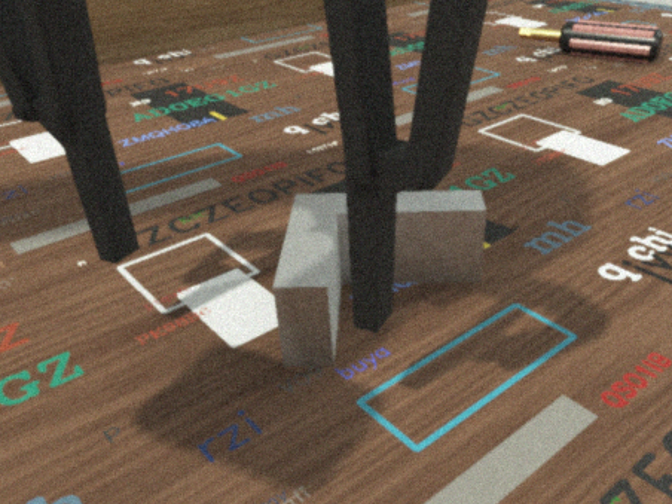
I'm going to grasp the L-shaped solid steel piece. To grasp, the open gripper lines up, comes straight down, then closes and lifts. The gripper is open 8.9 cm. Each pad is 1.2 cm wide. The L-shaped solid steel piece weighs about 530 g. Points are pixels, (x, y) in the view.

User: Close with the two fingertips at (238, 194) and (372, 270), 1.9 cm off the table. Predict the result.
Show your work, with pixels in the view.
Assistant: Way in: clear.
The fingers overlap it by 1.3 cm from their tips.
Width at the pads: 2.9 cm
Once gripped, the pads press on it about 20° from head-on.
Weight: about 530 g
Center of mass: (359, 256), 1.8 cm horizontally from the middle of where it's gripped
The pads can hold that.
Answer: It's held firmly, and lifts cleanly.
